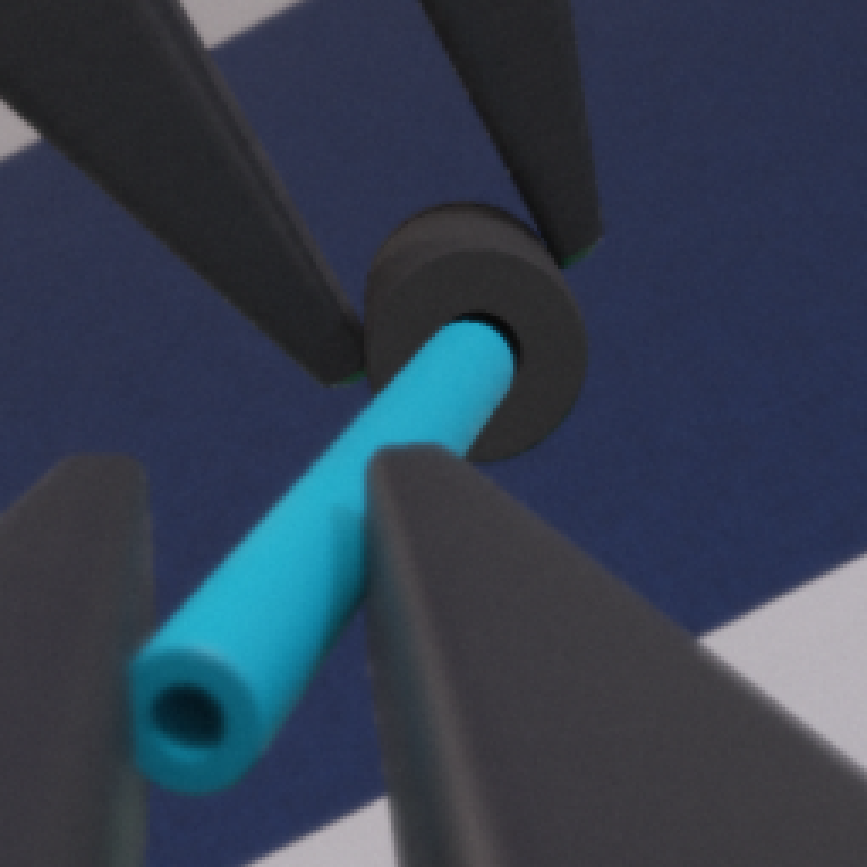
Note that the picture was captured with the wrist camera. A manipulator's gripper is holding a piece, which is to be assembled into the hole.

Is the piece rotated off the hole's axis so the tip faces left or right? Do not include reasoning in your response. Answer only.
right

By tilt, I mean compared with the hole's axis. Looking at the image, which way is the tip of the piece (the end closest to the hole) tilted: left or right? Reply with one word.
right

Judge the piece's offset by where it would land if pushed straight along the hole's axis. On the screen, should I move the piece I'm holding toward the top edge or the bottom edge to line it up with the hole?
bottom

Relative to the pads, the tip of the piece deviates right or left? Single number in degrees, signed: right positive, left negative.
14

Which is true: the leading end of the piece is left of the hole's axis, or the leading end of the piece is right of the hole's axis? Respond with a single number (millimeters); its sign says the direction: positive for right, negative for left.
-1.3

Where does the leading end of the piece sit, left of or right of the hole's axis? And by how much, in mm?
1.3 mm left

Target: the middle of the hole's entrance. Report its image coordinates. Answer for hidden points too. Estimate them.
(476, 356)

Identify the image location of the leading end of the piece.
(467, 367)

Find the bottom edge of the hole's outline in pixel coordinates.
(475, 400)

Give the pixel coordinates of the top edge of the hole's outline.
(477, 311)

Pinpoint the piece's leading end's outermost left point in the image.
(422, 365)

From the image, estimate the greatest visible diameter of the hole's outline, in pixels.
91

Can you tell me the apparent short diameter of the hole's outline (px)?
88

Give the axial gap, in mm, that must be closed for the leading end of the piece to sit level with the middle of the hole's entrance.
Unclear when looking along the axis: roughly 7 to 26 mm. A side view would settle it.

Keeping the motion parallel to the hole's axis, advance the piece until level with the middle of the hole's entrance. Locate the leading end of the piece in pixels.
(460, 337)
